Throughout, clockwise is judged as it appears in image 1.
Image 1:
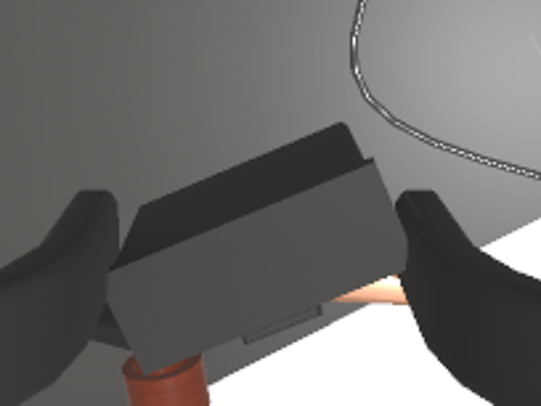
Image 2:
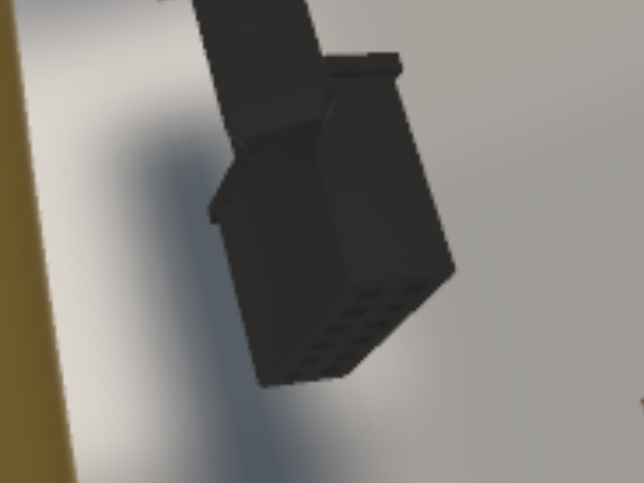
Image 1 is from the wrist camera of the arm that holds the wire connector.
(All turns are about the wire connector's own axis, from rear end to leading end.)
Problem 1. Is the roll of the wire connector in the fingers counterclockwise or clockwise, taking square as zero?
counterclockwise
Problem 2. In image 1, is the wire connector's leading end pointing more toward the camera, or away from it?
away
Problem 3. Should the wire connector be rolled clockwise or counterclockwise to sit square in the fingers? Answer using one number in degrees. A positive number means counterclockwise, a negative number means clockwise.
-23
